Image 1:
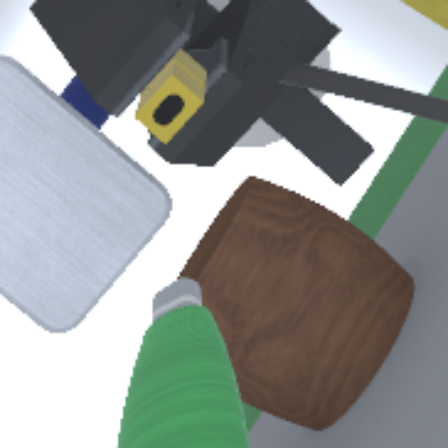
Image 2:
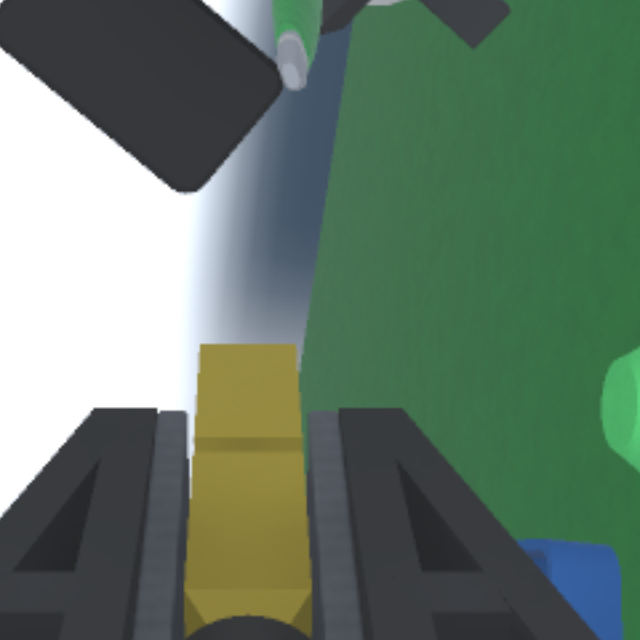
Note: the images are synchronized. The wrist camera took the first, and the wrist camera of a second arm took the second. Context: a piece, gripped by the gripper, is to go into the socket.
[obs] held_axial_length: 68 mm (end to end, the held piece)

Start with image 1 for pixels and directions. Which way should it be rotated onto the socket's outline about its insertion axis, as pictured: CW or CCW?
CCW
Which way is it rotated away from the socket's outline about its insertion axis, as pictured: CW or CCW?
CW
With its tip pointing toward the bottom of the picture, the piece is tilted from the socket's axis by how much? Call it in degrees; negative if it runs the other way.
-2
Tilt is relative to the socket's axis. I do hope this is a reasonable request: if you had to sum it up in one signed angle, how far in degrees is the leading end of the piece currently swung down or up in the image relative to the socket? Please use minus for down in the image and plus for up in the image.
+2°
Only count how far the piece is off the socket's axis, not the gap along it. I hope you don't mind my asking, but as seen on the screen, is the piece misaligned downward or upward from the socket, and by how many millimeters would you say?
Downward, 2.8 mm
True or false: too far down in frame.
True
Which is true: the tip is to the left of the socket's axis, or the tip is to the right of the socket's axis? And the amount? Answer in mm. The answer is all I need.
right, 3.7 mm
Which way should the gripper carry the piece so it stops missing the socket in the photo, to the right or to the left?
It should carry it to the left.
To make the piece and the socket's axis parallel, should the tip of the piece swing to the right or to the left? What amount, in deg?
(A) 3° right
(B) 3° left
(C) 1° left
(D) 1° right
A
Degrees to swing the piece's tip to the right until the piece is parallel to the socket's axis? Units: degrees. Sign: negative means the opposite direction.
3
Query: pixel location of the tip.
(176, 289)
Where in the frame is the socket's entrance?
(168, 109)
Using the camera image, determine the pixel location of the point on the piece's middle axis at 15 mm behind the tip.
(177, 357)
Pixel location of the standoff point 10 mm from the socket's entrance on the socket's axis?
(165, 126)
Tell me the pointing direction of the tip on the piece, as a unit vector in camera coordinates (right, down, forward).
[0.02, -0.31, 0.95]
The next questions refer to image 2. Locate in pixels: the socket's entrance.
(248, 401)
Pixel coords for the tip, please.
(291, 75)
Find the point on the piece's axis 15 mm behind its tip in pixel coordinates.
(294, 34)
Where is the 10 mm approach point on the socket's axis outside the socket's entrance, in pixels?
(248, 323)
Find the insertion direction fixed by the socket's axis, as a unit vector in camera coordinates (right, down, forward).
[0.00, 0.29, -0.96]
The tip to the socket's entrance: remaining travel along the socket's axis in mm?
63.5 mm
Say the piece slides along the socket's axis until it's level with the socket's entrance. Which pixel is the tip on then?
(320, 406)
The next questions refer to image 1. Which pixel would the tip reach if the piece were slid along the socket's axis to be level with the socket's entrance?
(194, 129)
